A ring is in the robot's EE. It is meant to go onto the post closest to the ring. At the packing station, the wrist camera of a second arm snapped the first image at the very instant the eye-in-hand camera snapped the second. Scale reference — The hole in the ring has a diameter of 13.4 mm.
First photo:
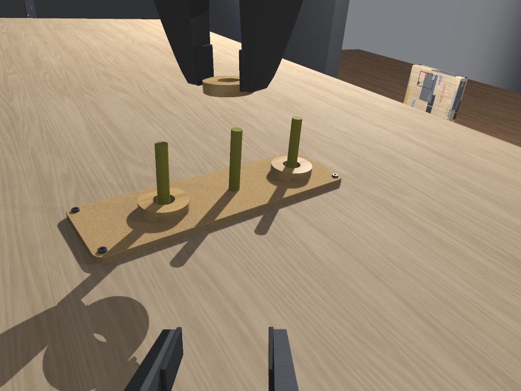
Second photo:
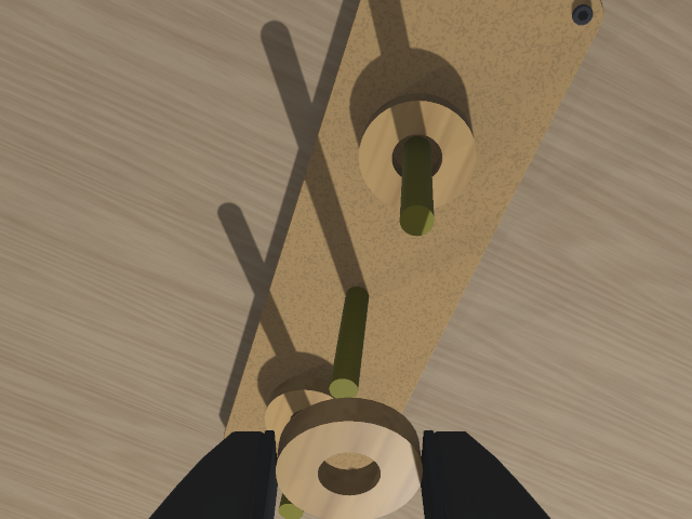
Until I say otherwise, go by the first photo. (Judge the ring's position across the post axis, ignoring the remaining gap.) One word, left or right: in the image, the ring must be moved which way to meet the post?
right
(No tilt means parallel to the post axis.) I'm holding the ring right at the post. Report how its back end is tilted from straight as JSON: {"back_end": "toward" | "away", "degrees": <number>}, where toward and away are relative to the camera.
{"back_end": "away", "degrees": 4}
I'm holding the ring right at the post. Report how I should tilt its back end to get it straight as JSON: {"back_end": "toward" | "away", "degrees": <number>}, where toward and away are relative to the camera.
{"back_end": "toward", "degrees": 4}
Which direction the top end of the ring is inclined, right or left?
It is inclined to the left.
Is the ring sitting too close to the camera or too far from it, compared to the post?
Too close
